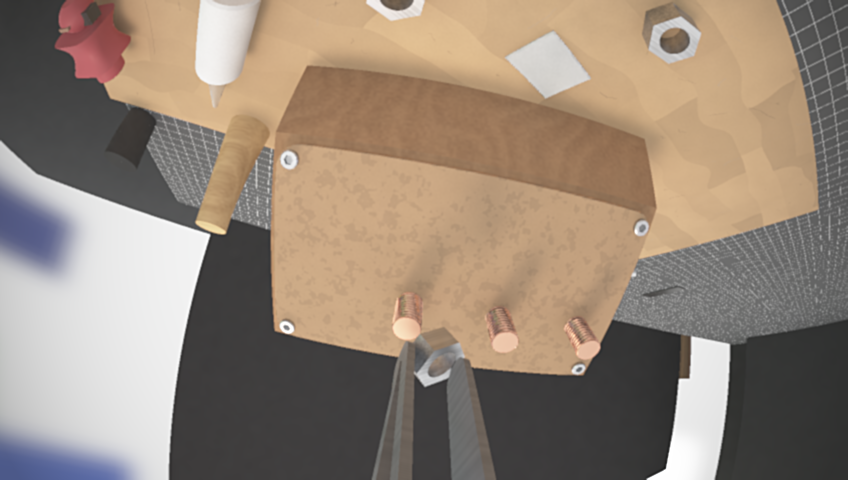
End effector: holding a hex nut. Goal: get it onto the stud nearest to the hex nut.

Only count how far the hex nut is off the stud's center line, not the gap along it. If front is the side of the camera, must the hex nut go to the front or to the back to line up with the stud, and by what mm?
To the front, 3.3 mm.

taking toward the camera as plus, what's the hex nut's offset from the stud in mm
-3.3 mm

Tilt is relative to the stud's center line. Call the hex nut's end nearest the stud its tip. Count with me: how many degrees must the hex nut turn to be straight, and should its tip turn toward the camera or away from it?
6 degrees, away from the camera.

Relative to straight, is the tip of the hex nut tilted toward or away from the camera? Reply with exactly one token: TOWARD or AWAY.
TOWARD

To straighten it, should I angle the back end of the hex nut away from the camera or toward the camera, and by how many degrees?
Toward the camera, 6 degrees

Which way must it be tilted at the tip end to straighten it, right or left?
right

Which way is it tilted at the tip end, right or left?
left

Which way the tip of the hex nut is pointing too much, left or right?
It points too much to the left.

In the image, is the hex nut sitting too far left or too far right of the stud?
Right

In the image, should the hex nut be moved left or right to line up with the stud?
Left
